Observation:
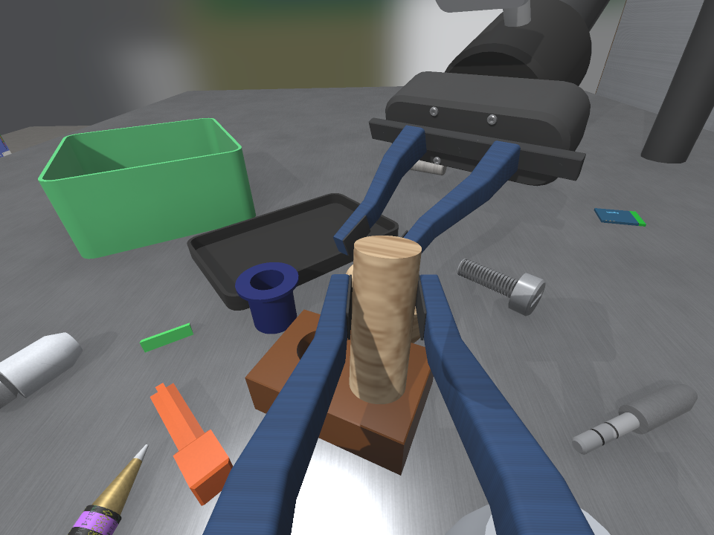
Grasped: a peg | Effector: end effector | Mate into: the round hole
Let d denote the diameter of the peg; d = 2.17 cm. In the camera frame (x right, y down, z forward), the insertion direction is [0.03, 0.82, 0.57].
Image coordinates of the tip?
(377, 383)

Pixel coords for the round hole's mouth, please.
(321, 347)

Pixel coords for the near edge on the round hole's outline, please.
(321, 367)

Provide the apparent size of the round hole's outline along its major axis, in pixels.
50 px

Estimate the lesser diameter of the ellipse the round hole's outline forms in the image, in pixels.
37 px

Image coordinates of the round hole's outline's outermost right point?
(346, 345)

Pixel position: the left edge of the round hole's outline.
(296, 349)

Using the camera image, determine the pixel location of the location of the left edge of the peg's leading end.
(349, 383)

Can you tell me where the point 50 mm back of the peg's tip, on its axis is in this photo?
(386, 262)

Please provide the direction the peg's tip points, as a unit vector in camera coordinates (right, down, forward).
[-0.04, 0.92, 0.39]

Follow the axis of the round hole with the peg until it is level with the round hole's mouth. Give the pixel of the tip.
(377, 391)

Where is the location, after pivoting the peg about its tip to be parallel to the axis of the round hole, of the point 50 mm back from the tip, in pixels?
(378, 278)

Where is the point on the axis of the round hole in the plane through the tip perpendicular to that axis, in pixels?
(320, 339)

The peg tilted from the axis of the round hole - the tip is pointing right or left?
Left

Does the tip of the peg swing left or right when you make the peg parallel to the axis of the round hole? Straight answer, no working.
Right

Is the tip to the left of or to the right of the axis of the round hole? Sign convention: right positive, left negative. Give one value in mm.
+22.0

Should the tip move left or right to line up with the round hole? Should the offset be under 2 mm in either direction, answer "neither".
Left

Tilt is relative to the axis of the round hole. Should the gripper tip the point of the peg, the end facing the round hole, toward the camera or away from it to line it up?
Away from it

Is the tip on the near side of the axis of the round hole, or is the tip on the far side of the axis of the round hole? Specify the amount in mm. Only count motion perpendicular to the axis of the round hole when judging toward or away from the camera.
Near side, 24.7 mm

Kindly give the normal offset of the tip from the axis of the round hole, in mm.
33.1 mm

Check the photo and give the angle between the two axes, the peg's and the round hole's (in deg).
12 degrees
